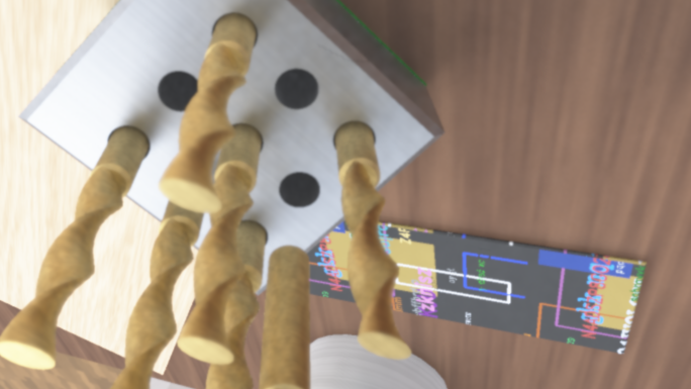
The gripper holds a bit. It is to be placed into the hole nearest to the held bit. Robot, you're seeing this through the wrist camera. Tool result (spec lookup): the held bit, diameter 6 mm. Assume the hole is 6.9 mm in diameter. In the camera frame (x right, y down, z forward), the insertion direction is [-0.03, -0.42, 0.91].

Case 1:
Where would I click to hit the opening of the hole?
(299, 190)

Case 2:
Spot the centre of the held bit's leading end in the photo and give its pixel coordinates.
(288, 259)

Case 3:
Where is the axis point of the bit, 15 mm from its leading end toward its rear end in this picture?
(286, 329)

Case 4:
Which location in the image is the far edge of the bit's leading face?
(288, 272)

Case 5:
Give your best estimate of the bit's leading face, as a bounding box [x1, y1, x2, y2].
[272, 246, 305, 272]

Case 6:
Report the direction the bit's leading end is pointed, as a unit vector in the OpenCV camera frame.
[-0.02, -0.42, 0.91]

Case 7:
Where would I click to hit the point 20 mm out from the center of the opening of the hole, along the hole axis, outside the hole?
(298, 263)

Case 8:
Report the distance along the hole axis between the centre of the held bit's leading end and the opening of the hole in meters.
0.0146 m

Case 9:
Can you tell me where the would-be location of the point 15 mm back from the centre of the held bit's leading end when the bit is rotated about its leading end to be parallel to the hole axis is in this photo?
(286, 329)

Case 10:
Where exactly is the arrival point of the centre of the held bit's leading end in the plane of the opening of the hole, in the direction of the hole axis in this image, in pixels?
(290, 207)

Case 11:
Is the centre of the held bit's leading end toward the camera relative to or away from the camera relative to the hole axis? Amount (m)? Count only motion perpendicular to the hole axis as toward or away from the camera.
0.0033 m away

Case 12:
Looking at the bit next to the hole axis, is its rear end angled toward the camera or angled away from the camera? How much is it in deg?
0.2 deg away

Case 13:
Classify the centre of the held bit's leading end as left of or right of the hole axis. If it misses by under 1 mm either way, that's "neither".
Left

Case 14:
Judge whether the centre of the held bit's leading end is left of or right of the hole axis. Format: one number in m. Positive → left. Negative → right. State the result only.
0.0014

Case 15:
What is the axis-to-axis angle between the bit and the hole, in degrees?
0.2
